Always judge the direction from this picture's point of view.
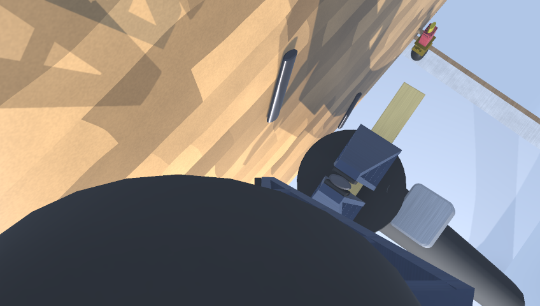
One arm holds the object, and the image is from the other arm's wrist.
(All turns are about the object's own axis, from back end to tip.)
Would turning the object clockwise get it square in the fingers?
yes
